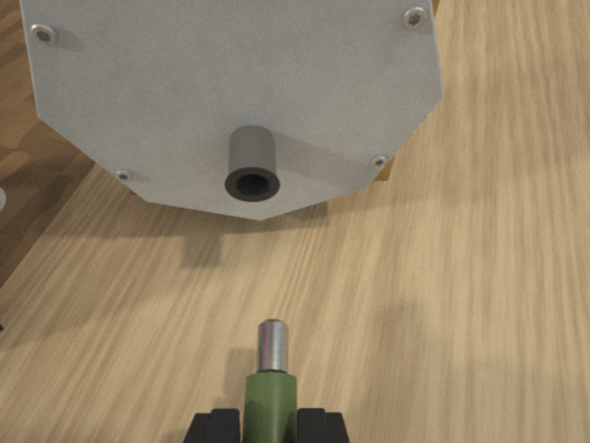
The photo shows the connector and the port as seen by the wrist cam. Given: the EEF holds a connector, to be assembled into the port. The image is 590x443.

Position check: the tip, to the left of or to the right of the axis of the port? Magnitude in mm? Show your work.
Tip at [273, 322], port at [252, 185]
Gap along the axis ≈ 27.1 mm
Pushed straight in, it lands at [270, 234]
Its miss has a component of 16.4 px to the right
Scale that way ≈ 3.66 px/mm
Offset = 16.4 / 3.66 = 4.5 mm
Answer: right, 4.5 mm

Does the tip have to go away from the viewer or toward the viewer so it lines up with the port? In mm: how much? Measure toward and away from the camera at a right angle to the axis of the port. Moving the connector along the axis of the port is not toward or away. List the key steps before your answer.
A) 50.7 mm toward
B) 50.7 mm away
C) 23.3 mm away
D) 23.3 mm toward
Tip at [273, 322], port at [252, 185]
Gap along the axis ≈ 27.1 mm
Pushed straight in, it lands at [270, 234]
Its miss has a component of 49.1 px away from the viewer
Scale that way ≈ 2.11 px/mm
Offset = 49.1 / 2.11 = 23.3 mm
Answer: D

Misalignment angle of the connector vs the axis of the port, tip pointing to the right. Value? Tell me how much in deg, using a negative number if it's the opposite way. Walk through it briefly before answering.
Tip at [273, 322]
20 mm back along its center line: [270, 406]
If it were straight, that would be at [276, 406]
The difference has a component of 5.7 px to the left
At about 4.32 px/mm, that's 5.7 / 4.32 = 1.3 mm
Its rear end leans asin(1.3 / 20) = 4° that way, so its tip points to the right
Answer: 4
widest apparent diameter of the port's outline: 35 px
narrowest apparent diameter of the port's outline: 22 px
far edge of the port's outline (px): [253, 196]
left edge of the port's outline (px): [234, 185]
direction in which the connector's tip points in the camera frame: [0.00, -0.82, 0.58]
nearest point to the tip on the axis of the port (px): [253, 285]
